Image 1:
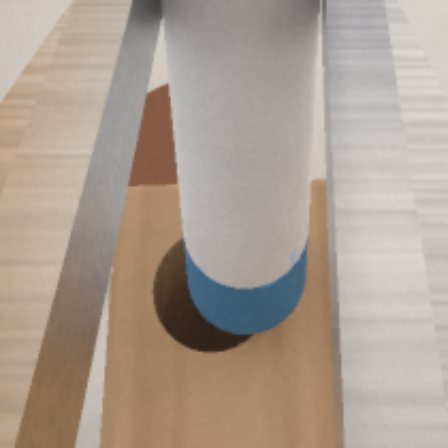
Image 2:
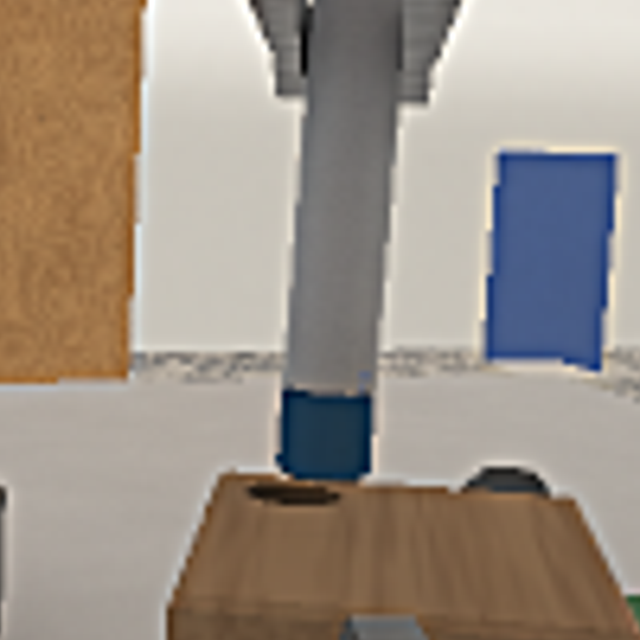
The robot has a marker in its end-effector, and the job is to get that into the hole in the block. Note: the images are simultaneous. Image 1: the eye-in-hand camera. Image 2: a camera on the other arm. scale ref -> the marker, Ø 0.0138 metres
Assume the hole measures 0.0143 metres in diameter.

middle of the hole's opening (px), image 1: (213, 287)
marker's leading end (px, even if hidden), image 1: (247, 275)
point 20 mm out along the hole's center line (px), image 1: (205, 209)
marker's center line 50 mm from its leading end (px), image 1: (241, 37)
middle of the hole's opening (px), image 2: (293, 494)
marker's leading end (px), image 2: (322, 474)
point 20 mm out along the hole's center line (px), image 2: (301, 361)
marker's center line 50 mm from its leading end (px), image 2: (349, 135)
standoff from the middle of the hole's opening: 3.4 mm
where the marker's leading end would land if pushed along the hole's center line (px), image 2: (320, 496)
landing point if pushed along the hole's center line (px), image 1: (247, 287)

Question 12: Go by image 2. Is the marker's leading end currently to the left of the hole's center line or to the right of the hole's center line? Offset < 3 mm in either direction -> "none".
right

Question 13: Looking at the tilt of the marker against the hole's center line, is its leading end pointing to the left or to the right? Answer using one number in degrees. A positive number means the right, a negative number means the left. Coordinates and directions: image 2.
-1
